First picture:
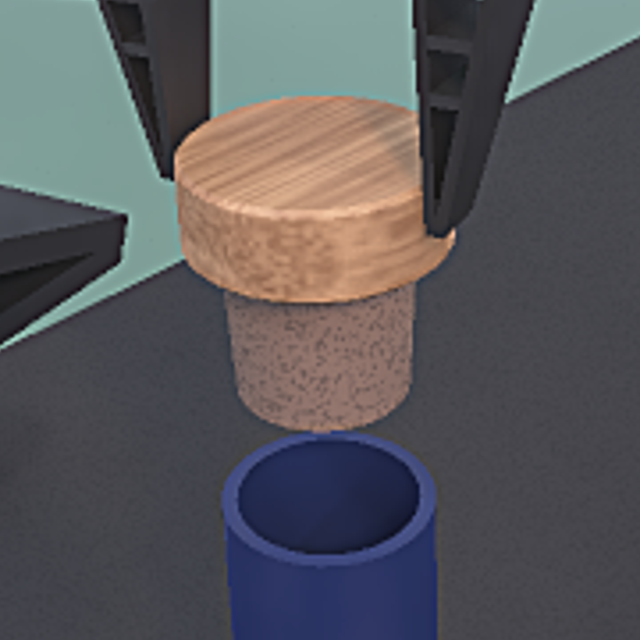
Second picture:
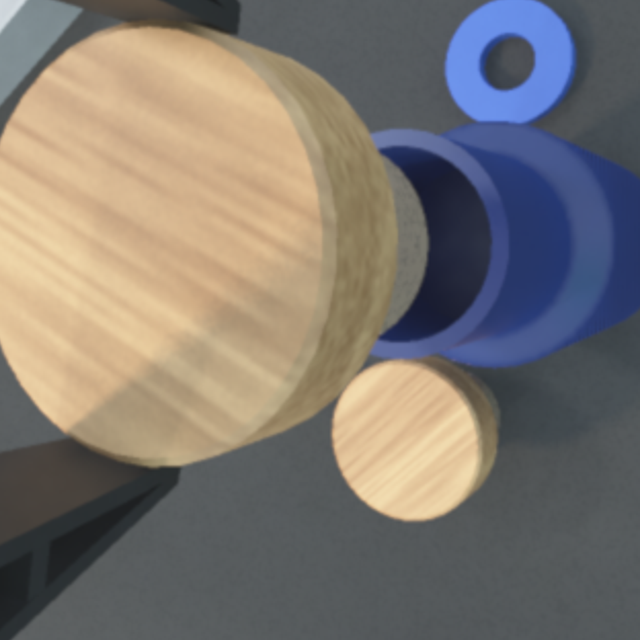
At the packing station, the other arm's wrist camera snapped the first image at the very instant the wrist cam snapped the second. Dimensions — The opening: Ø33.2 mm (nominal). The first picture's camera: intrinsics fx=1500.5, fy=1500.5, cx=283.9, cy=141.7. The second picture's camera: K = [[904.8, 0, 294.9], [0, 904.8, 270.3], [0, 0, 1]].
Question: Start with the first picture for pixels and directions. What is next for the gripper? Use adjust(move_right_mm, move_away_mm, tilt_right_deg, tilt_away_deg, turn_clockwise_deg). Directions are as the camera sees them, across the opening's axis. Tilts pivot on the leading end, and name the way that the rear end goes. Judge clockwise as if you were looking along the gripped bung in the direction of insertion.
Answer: adjust(0.0, 0.1, 0, 0, 0)
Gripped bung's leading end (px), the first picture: (323, 380)
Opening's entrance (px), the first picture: (328, 494)
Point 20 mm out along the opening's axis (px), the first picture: (324, 401)
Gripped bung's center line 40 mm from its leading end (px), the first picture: (314, 173)
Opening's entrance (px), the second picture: (395, 244)
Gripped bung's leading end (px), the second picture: (329, 244)
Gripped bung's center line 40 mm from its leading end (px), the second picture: (159, 244)
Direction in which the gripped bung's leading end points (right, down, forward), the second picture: [0.48, -0.03, 0.88]
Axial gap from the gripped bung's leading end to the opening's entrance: 24.6 mm
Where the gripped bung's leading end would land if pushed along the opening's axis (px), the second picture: (395, 244)
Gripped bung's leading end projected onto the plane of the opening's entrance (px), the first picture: (328, 494)
